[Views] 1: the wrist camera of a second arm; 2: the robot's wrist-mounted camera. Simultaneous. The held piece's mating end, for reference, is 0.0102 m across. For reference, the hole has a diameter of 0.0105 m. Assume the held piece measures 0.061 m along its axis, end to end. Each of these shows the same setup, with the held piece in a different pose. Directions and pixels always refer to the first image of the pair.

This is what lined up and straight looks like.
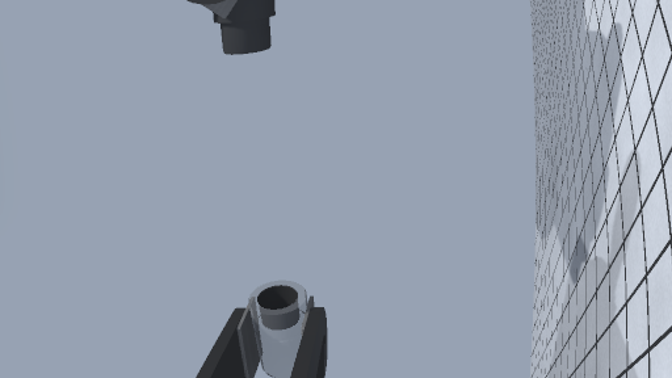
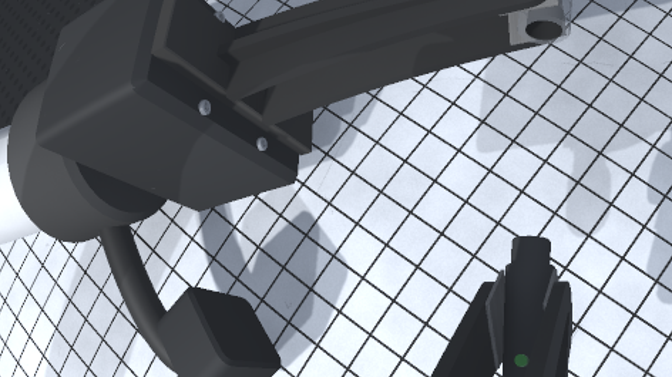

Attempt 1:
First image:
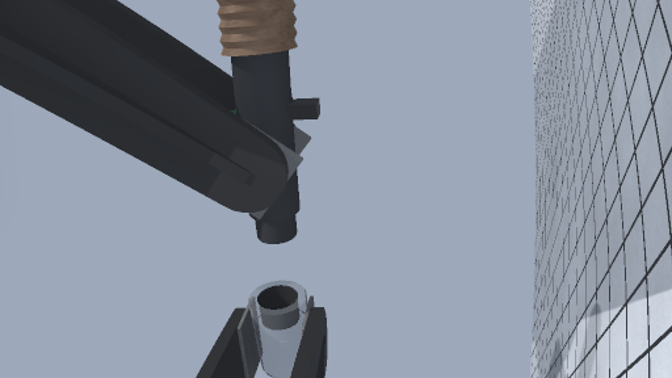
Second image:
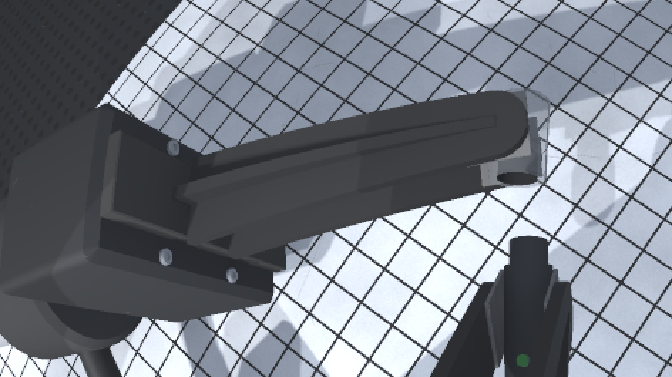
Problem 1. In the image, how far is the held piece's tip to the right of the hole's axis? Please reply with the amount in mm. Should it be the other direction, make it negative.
2

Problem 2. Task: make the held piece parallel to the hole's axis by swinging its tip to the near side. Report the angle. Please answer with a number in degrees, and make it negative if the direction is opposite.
-2

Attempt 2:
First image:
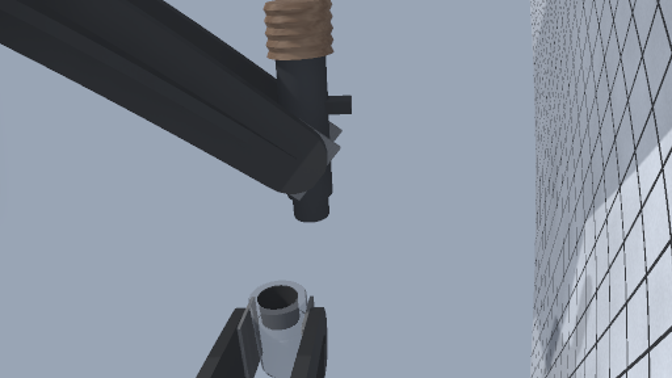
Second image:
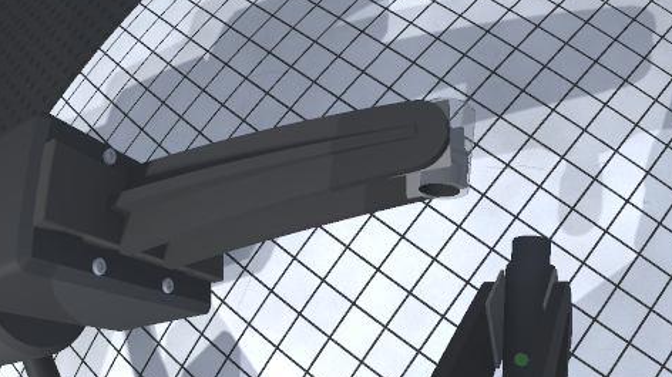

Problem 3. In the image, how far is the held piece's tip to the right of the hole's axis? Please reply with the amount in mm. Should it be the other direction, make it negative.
12

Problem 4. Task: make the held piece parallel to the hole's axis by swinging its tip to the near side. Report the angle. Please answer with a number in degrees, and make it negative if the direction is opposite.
0

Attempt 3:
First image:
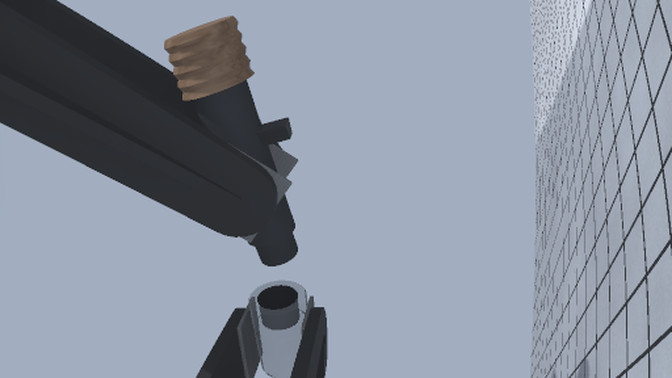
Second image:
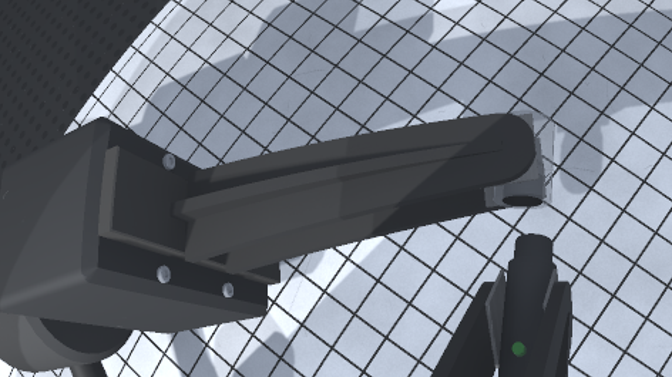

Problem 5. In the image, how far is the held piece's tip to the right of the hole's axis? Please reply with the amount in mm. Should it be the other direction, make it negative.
2

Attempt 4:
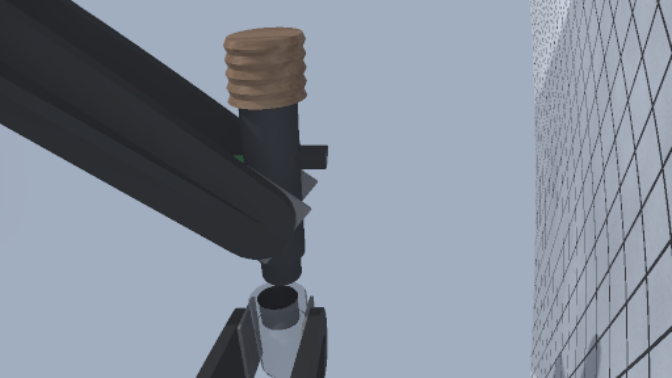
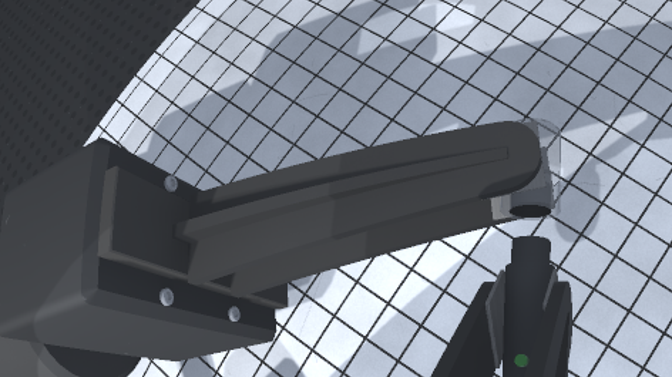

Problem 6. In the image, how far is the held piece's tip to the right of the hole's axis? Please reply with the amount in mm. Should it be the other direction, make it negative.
2

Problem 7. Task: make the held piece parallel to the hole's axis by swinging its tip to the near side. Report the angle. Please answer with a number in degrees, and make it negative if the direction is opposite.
2
